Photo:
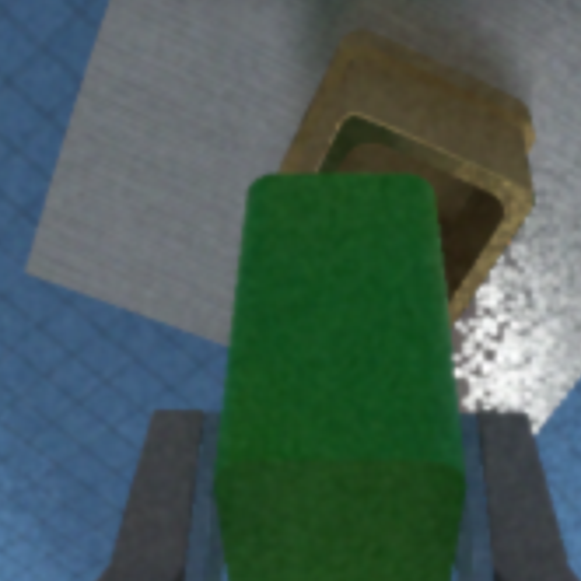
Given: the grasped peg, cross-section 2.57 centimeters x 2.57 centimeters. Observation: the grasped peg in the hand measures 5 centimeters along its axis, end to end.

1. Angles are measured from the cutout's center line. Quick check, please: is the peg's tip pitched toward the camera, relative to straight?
Yes
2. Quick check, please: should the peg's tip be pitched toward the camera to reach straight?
No
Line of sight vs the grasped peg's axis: 38 deg
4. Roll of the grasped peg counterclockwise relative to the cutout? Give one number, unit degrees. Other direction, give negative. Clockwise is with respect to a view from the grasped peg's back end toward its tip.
24
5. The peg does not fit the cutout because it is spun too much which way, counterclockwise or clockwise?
counterclockwise
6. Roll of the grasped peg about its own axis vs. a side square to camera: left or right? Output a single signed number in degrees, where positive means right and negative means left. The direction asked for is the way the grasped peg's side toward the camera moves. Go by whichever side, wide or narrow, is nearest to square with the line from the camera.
0
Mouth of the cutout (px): (399,234)
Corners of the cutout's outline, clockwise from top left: (357,133), (514,203), (435,324), (289,265)
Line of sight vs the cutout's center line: 32 deg
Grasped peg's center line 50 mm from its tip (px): (339,536)
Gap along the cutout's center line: 14 mm
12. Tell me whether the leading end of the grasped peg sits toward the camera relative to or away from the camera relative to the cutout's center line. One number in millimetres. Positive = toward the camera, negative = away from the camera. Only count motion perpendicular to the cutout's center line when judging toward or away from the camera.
6
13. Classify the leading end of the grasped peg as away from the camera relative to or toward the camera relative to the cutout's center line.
Toward
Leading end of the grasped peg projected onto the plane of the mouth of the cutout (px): (345,199)
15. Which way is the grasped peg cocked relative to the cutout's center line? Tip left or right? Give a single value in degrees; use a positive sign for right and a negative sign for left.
-4
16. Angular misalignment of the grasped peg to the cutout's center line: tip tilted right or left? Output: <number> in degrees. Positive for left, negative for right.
4
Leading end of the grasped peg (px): (340,248)
